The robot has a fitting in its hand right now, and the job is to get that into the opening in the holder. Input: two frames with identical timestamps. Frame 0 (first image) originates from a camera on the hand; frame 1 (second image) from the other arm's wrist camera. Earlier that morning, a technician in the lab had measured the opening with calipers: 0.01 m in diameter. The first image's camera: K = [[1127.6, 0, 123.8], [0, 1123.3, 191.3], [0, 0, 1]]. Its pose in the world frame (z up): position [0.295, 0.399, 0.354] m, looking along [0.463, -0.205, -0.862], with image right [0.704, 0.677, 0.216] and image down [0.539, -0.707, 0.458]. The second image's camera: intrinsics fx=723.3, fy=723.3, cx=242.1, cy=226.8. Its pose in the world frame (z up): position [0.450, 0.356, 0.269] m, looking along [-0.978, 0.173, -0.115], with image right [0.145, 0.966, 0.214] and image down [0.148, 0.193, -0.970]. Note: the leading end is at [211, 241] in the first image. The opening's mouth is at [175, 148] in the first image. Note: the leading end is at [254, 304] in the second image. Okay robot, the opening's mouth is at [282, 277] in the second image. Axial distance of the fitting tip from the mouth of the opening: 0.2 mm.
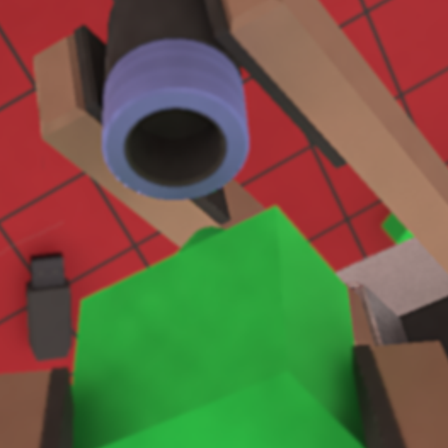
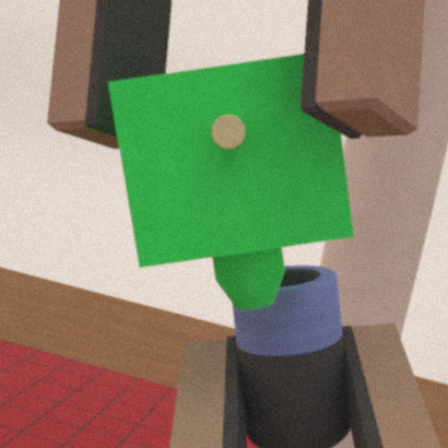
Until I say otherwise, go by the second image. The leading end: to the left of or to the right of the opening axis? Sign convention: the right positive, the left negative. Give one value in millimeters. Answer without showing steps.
-4.1
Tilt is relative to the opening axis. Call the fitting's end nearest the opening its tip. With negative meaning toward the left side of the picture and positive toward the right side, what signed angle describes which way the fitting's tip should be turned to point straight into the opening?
-2°
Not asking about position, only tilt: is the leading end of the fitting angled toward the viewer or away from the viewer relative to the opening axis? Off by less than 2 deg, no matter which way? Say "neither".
neither
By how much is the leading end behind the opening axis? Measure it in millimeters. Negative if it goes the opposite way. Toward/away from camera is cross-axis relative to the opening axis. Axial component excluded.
-13.4
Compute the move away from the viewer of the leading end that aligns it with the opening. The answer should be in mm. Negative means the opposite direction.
13.4
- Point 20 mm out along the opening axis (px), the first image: [179, 286]
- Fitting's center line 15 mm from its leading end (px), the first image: [212, 343]
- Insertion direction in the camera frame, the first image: [0.01, -0.66, 0.75]
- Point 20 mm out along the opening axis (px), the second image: [268, 137]
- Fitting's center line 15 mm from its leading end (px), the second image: [237, 185]
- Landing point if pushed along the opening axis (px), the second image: [254, 306]
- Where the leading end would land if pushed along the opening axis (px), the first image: [211, 240]
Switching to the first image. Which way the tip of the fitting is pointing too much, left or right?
It points too much to the right.
